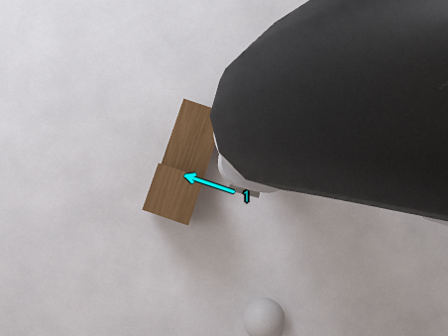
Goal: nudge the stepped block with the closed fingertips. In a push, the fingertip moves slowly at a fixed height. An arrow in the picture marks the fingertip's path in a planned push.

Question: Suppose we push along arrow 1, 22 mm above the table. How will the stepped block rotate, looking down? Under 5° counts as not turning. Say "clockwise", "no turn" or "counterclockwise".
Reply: no turn
